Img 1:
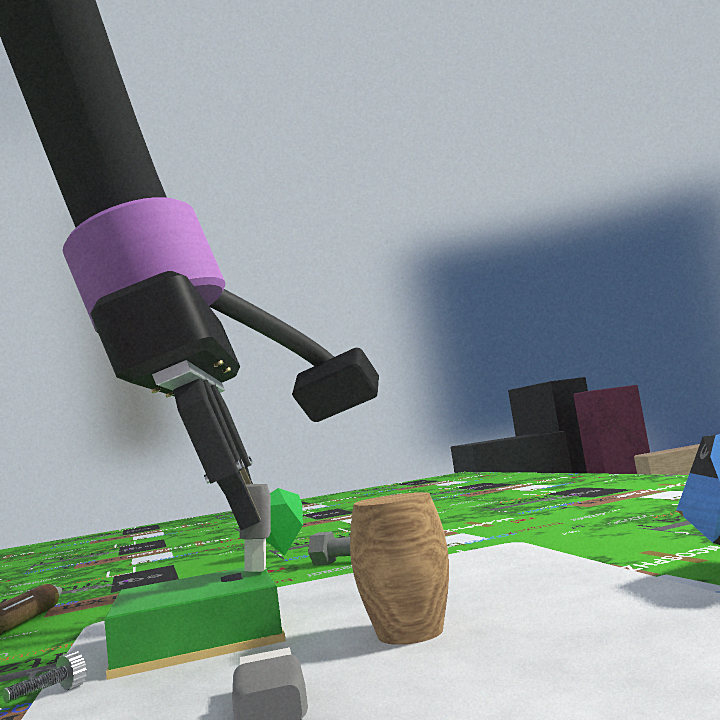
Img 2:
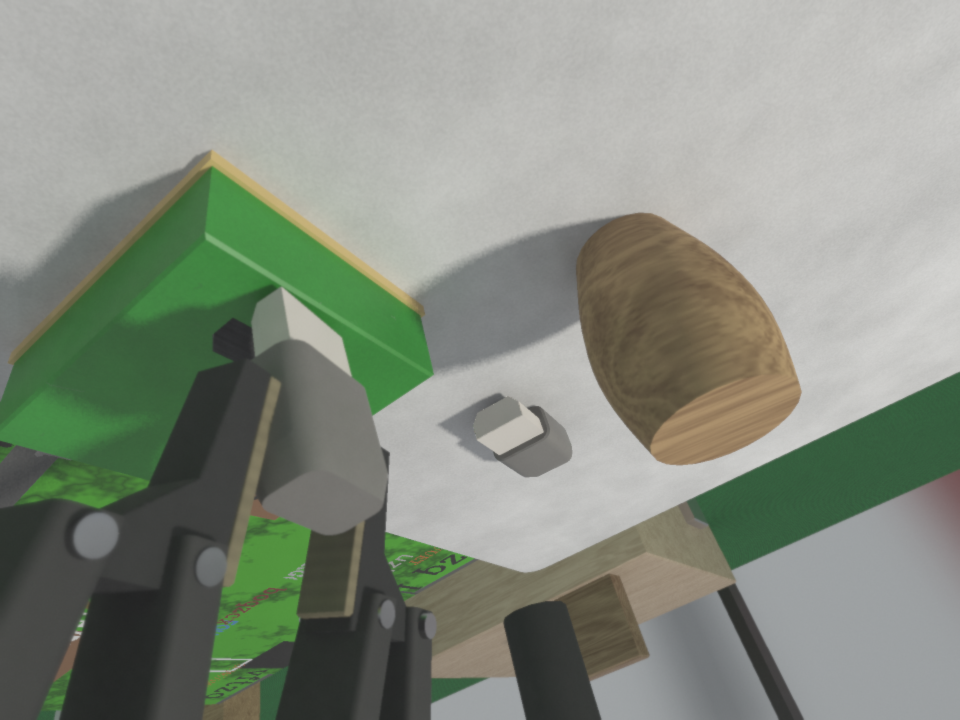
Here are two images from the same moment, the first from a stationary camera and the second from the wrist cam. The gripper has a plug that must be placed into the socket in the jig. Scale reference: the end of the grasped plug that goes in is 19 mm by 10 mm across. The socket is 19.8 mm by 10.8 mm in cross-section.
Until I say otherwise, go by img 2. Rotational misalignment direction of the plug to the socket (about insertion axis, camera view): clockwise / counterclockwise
clockwise
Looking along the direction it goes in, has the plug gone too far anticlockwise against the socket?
No
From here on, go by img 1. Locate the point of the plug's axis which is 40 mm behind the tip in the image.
[255, 491]
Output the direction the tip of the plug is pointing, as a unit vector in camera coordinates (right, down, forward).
[0.02, 0.99, -0.12]
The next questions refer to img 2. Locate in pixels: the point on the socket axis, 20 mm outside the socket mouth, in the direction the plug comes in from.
[255, 427]
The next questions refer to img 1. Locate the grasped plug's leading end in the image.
[255, 568]
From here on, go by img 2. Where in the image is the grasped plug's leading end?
[293, 325]
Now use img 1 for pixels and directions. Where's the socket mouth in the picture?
[231, 577]
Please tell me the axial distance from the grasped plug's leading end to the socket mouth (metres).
0.0022 m
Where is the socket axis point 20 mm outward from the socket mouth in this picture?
[227, 538]
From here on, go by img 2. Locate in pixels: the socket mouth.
[256, 351]
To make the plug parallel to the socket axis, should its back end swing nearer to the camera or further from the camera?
further
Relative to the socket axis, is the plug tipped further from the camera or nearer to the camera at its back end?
nearer
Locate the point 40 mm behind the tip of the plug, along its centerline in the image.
[323, 487]
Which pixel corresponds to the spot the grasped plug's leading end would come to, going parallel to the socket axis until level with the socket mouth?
[293, 318]
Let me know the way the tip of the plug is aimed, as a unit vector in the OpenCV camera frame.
[-0.32, -0.70, 0.64]
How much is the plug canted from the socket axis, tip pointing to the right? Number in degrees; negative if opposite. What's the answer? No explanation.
-5
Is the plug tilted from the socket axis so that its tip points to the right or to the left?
left
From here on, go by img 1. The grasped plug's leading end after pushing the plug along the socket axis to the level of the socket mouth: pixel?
[255, 572]
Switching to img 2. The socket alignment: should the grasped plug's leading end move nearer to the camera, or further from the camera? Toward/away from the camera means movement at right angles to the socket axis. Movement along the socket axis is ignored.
further
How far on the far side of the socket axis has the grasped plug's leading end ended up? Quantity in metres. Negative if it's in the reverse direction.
-0.0104
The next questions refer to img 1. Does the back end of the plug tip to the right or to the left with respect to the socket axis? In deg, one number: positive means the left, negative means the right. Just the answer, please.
-6
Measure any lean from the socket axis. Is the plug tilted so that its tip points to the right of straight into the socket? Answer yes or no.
no
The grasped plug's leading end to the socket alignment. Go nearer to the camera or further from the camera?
nearer
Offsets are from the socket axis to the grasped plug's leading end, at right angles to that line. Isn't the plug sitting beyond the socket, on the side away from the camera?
Yes
